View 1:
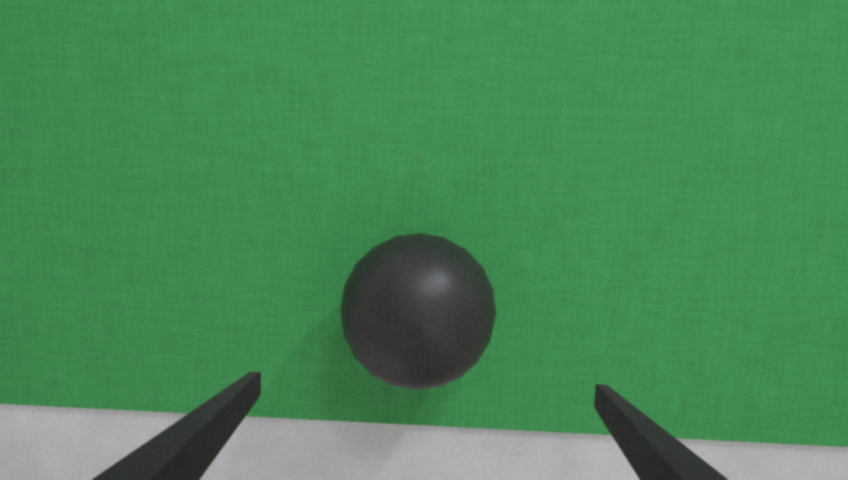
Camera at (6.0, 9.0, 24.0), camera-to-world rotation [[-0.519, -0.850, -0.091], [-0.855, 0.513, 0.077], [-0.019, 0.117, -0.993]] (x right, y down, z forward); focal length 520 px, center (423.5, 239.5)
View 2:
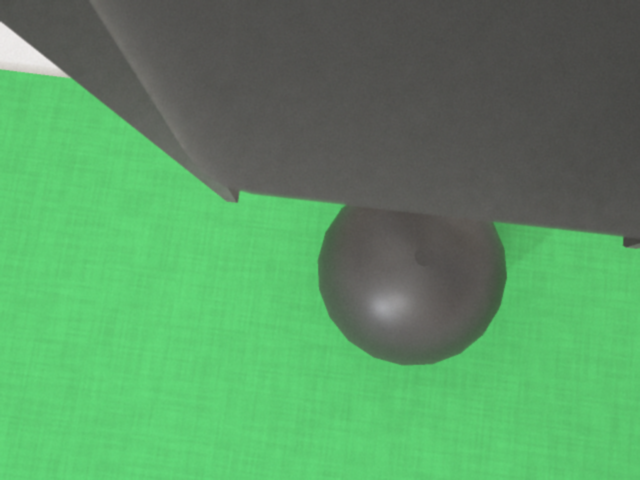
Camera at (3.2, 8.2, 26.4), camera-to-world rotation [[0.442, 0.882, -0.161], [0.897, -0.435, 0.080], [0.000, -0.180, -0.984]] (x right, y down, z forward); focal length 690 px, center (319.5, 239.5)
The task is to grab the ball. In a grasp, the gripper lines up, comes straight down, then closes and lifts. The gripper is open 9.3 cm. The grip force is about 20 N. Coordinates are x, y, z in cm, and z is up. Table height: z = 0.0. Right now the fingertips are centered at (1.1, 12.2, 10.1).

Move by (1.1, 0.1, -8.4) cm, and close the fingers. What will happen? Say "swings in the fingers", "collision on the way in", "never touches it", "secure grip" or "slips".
secure grip
